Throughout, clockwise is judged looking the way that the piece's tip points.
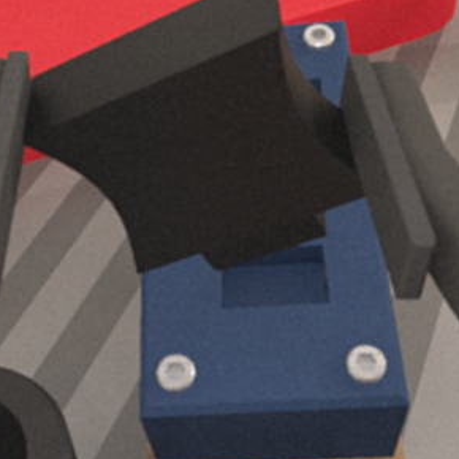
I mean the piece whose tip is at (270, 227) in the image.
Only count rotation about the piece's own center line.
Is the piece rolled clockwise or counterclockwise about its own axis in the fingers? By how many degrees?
Clockwise, 5 degrees
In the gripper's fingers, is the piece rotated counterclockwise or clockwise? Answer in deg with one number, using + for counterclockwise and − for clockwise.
-5
